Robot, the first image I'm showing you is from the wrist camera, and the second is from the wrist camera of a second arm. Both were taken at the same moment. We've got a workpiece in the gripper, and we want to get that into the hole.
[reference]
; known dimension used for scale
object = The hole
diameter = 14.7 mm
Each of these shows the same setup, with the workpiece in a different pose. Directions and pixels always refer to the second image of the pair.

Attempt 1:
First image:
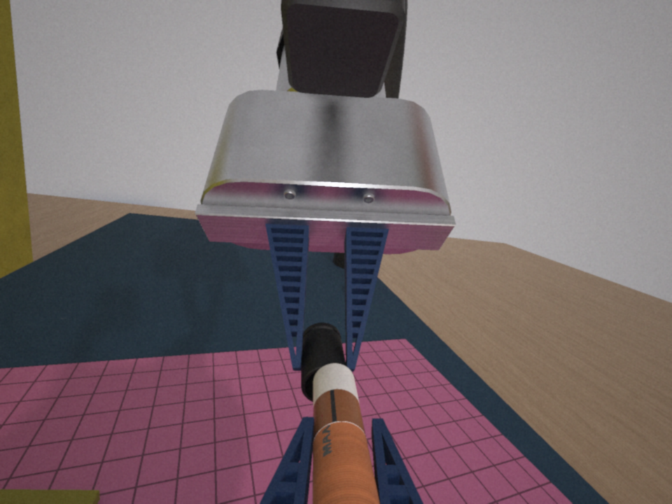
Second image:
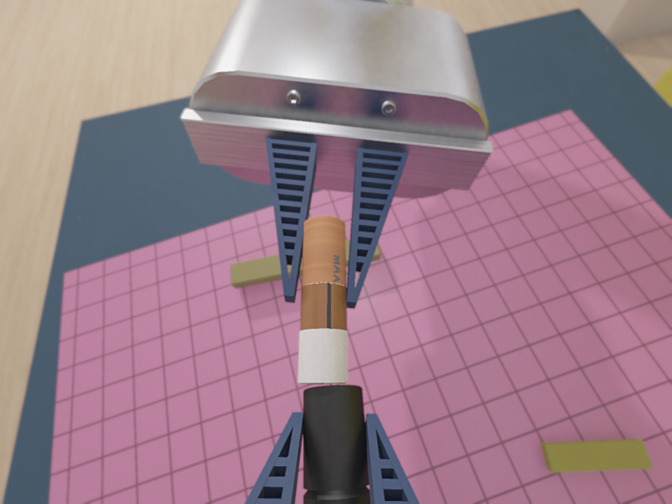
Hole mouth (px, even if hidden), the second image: (332, 388)

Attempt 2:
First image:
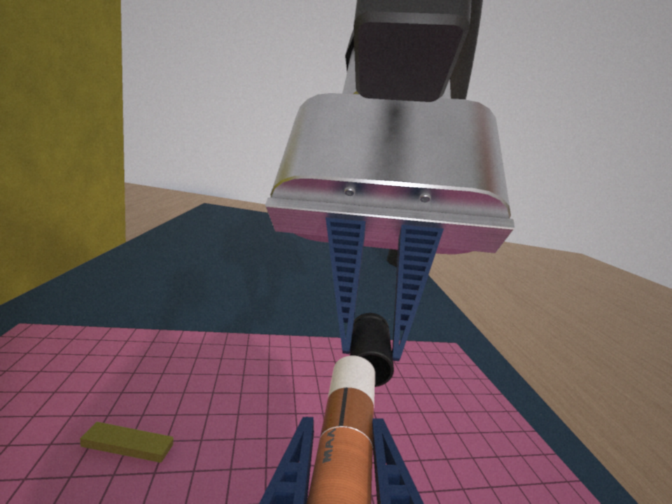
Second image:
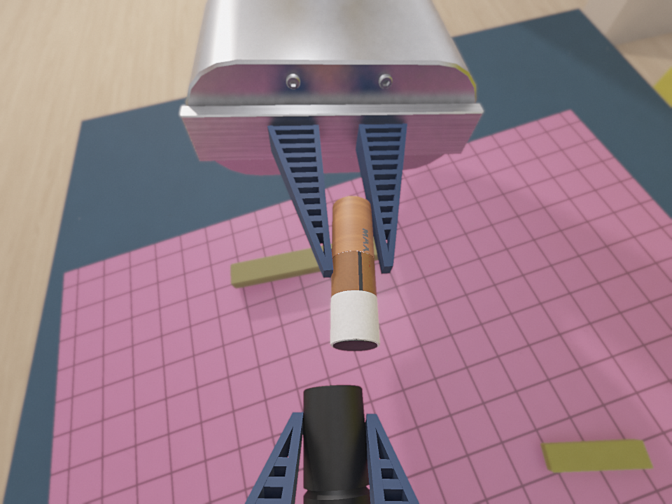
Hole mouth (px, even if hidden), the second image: (332, 388)

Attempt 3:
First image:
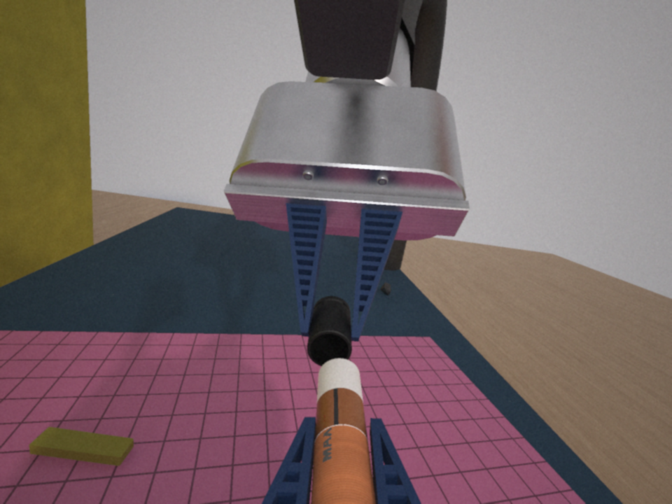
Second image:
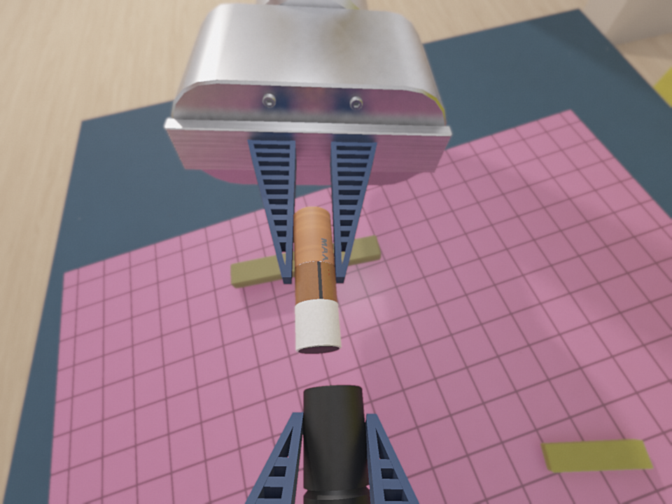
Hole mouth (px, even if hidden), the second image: (332, 388)

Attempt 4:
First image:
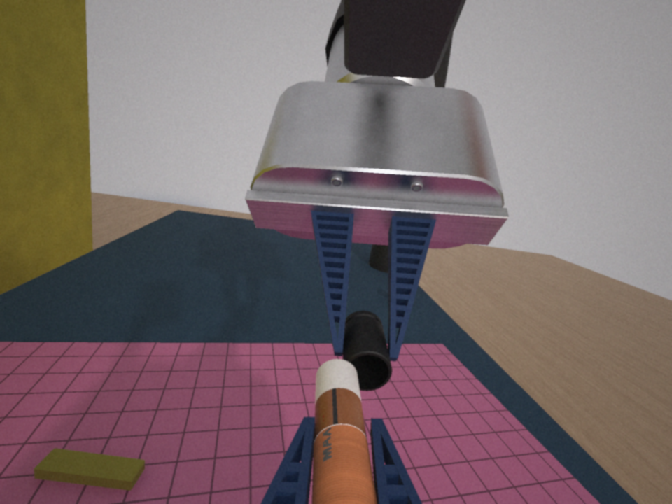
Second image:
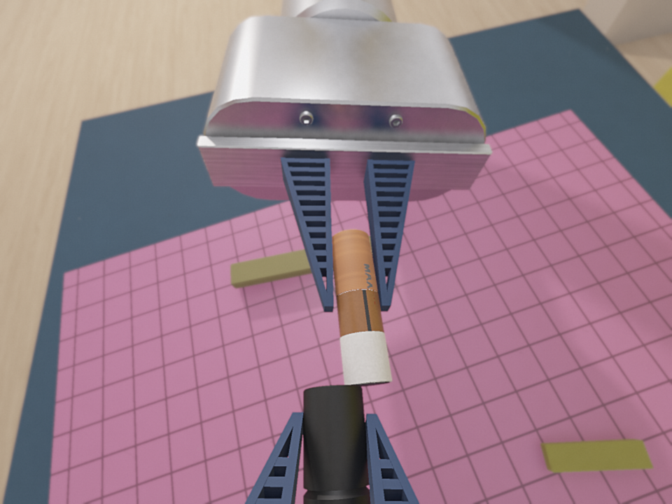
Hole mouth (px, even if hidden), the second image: (332, 388)

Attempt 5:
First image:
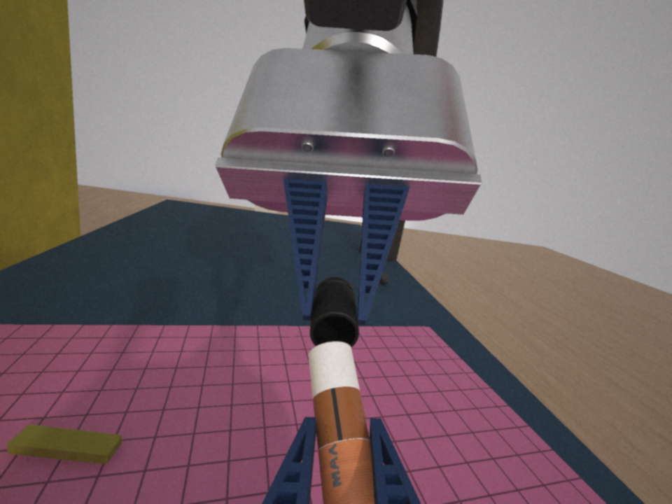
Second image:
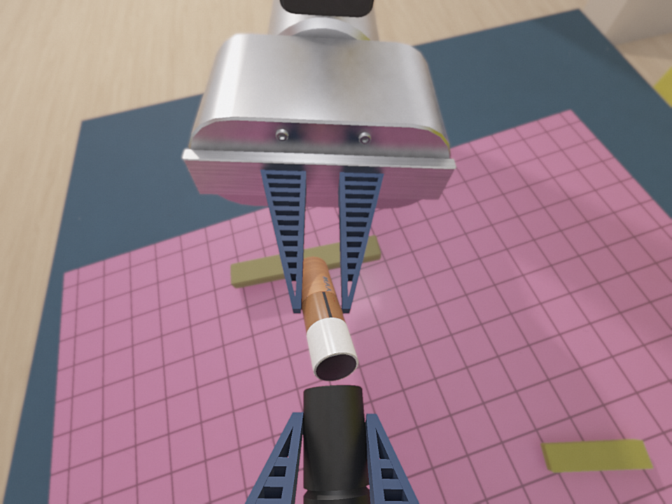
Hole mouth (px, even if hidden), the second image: (332, 388)

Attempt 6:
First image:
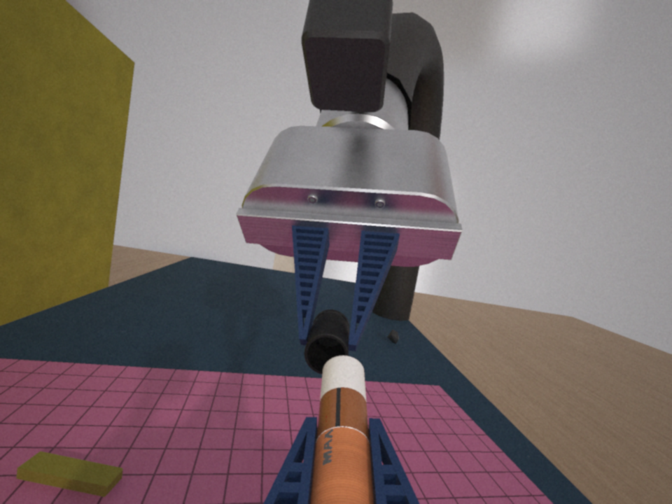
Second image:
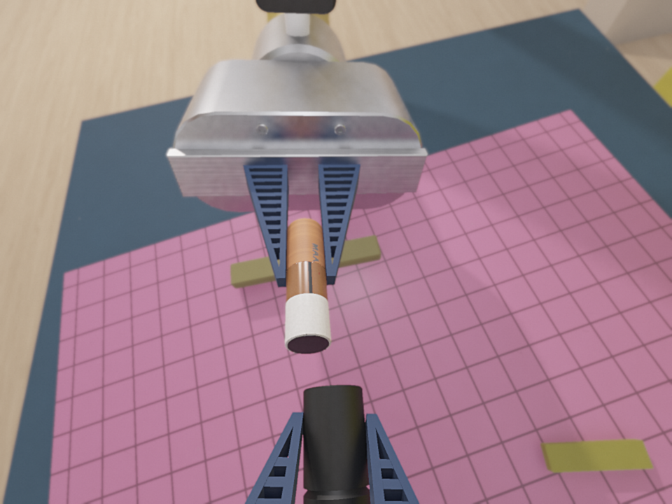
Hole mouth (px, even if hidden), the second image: (332, 388)
